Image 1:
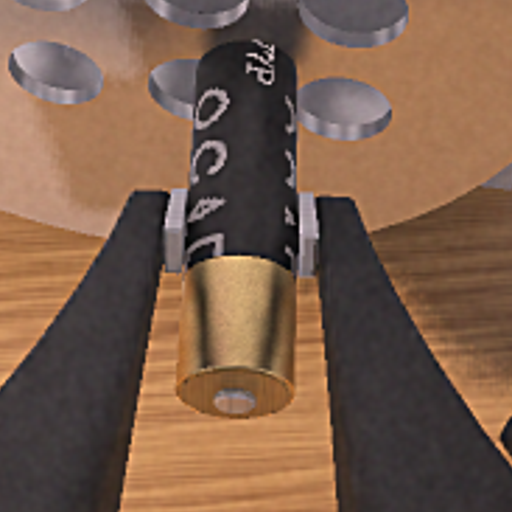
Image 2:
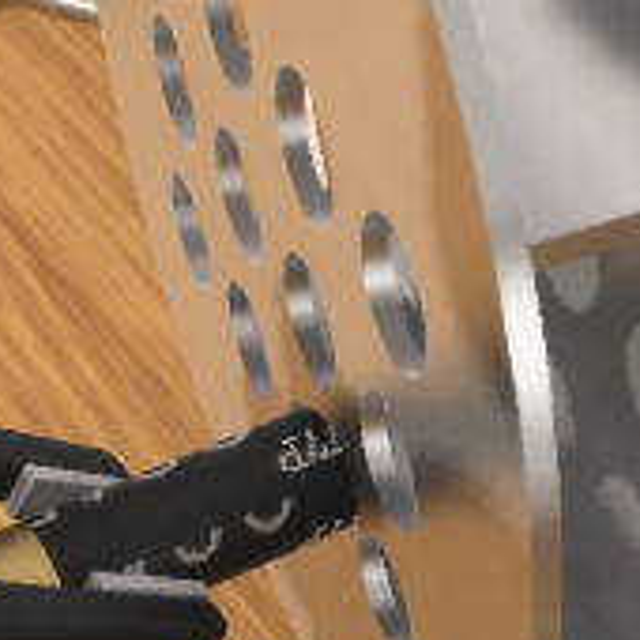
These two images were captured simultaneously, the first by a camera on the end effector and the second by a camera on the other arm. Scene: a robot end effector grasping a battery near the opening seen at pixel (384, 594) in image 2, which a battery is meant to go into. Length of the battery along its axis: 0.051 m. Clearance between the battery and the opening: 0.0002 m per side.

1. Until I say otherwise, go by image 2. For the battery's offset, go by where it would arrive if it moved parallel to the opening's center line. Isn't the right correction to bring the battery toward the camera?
Yes

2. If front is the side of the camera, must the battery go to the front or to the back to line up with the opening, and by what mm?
To the front, 3 mm.

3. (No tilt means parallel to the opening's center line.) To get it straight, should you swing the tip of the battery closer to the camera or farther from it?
closer

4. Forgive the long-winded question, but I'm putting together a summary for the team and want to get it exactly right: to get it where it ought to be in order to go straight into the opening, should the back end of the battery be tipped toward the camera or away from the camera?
Away

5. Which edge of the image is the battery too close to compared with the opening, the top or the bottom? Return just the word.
top

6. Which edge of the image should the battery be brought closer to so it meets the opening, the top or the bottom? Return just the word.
bottom

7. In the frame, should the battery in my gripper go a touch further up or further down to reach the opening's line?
down

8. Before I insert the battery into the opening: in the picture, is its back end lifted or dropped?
Dropped

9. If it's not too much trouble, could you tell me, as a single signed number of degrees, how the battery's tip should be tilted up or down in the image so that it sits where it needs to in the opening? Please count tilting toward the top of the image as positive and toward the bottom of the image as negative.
-5°

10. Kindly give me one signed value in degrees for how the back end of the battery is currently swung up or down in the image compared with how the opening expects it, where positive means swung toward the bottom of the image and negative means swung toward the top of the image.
+5°
